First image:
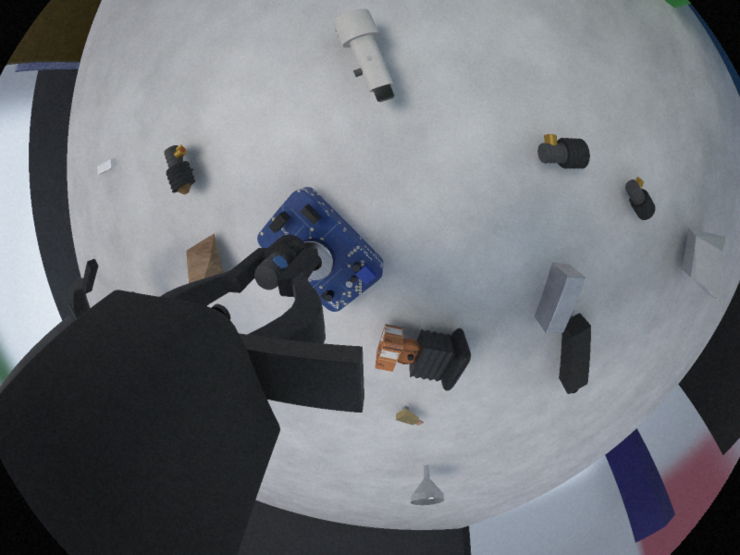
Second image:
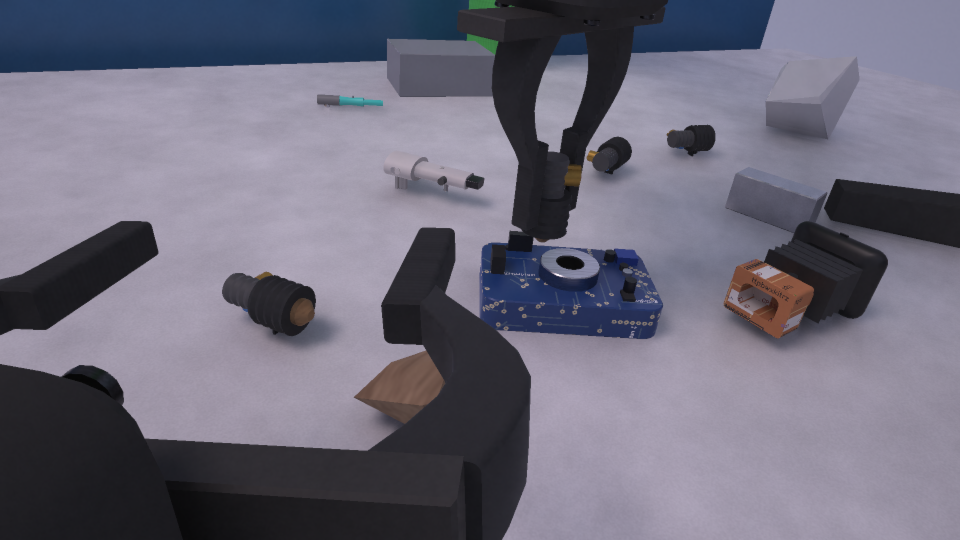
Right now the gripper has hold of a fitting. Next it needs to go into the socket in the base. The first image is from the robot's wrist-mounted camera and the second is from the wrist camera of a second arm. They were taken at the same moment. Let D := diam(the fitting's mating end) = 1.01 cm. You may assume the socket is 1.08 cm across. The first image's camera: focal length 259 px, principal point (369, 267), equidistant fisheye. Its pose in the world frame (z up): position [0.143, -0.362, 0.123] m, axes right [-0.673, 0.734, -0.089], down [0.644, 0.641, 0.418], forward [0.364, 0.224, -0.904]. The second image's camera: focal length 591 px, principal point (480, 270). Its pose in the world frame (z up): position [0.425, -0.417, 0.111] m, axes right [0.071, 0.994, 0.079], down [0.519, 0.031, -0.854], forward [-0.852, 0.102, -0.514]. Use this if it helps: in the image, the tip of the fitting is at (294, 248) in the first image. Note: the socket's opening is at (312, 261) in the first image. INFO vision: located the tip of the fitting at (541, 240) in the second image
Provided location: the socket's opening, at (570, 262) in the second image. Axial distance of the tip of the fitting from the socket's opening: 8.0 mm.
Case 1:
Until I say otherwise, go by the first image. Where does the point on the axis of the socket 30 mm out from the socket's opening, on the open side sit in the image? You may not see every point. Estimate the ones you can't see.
(294, 286)
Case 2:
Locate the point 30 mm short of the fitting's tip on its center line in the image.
(271, 272)
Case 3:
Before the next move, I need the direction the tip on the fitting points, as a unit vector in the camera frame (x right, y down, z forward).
[0.09, -0.42, 0.90]
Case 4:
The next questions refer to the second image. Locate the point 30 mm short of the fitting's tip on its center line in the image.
(551, 171)
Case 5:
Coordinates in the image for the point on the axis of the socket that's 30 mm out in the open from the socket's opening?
(582, 196)
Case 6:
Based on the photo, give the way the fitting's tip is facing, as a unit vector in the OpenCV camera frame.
[-0.08, 0.85, 0.51]
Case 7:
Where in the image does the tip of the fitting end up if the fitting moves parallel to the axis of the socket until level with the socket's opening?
(539, 256)
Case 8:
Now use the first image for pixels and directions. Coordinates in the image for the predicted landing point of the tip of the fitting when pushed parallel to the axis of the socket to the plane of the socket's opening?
(299, 243)
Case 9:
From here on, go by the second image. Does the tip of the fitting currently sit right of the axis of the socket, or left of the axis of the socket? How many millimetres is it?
left, 13.1 mm
